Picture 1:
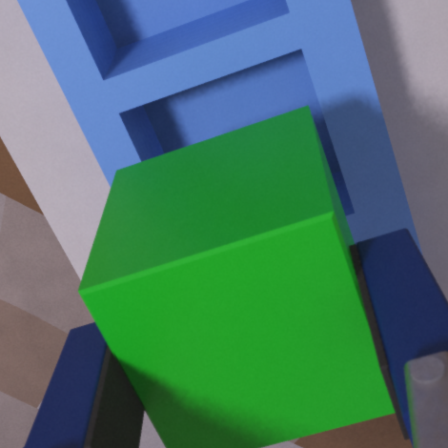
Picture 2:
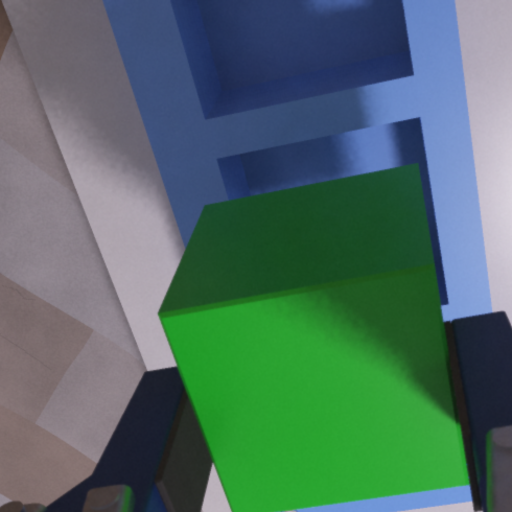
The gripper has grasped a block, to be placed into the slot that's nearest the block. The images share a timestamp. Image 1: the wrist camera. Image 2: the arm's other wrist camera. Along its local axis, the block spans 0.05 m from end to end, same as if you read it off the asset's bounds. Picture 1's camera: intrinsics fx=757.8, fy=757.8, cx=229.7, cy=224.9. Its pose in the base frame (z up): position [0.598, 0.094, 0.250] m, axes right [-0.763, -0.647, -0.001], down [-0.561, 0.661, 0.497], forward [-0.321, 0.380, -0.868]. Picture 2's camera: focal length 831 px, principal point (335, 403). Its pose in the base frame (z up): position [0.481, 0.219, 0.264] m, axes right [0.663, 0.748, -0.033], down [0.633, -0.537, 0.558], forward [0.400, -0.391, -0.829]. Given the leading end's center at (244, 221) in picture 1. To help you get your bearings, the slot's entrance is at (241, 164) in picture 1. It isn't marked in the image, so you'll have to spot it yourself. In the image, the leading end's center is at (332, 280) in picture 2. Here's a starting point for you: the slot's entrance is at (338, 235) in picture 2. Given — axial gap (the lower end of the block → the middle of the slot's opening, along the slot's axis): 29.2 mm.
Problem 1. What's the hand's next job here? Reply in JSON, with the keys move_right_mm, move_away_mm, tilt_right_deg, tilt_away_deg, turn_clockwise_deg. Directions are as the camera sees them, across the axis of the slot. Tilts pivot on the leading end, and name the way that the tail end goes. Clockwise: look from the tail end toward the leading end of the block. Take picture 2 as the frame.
{"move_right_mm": 0.5, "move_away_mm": 1.1, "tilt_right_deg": 0, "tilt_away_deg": 0, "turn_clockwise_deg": 0}
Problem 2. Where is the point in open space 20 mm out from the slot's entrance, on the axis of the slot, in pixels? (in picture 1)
(242, 199)
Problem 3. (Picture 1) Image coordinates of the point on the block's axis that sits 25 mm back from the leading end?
(245, 279)
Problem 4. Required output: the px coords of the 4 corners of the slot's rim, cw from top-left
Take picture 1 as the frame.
(118, 113), (301, 48), (355, 213), (189, 264)
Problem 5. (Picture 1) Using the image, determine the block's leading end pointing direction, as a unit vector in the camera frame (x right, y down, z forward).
[0.01, -0.49, 0.87]
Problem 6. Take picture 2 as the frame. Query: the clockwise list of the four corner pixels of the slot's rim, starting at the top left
(216, 158), (420, 116), (448, 304), (268, 335)
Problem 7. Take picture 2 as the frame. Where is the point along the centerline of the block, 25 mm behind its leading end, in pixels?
(328, 335)
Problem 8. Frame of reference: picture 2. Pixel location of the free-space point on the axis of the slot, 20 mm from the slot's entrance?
(335, 268)
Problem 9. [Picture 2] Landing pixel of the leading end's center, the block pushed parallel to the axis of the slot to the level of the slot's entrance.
(336, 230)
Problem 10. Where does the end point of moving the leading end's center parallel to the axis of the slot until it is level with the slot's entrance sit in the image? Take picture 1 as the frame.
(243, 168)
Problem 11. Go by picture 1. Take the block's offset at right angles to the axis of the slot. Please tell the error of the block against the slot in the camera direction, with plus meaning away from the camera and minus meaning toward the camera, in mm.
+1 mm
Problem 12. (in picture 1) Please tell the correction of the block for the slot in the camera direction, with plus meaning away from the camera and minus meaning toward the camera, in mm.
-1 mm
